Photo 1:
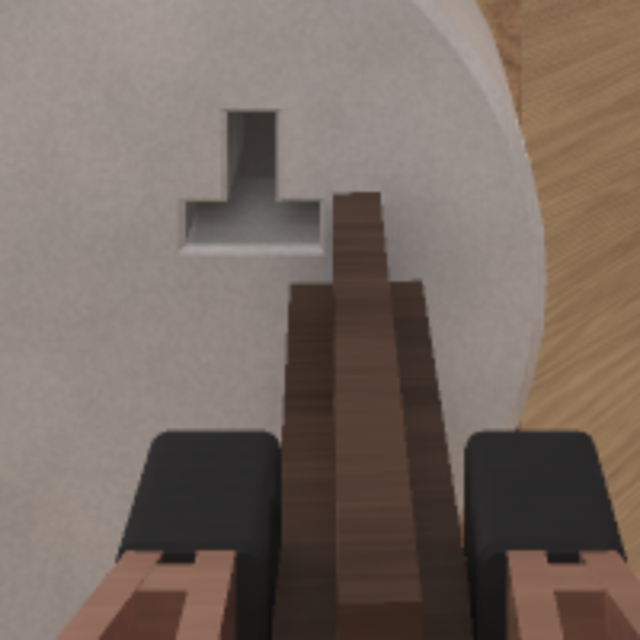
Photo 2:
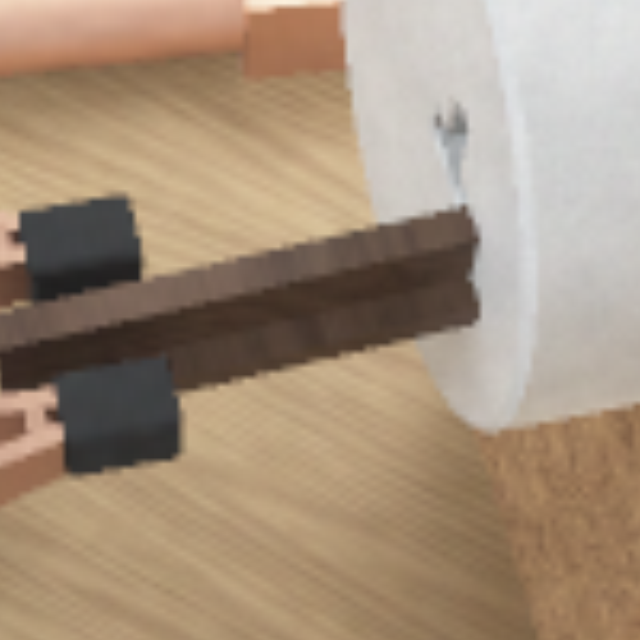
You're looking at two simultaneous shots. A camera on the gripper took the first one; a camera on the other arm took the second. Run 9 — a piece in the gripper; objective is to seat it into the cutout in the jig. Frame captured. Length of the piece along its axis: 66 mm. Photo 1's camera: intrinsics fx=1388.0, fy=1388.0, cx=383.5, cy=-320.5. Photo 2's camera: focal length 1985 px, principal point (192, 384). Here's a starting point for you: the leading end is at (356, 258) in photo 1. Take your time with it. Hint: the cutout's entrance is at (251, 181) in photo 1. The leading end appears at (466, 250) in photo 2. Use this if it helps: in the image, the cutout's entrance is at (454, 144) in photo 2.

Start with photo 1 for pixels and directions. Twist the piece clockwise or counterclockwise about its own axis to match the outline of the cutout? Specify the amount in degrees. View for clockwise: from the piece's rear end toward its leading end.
0 degrees

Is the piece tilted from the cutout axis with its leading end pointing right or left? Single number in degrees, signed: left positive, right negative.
2

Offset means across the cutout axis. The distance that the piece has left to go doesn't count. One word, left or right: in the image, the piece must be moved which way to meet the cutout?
left

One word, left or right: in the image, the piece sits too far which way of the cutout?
right

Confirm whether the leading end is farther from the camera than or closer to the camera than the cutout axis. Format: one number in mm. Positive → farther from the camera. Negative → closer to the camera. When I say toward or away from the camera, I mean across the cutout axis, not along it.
7

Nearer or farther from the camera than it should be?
farther

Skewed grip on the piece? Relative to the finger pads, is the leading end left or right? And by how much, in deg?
Left, 3 degrees
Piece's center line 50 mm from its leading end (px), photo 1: (371, 554)
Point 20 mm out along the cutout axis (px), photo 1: (232, 262)
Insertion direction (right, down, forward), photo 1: [0.00, -0.04, 1.00]
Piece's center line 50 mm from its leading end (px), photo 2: (109, 333)
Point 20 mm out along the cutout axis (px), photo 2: (310, 170)
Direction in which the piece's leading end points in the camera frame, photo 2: [0.97, -0.23, 0.12]
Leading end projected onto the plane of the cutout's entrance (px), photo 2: (470, 250)
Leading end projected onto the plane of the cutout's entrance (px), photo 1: (356, 256)
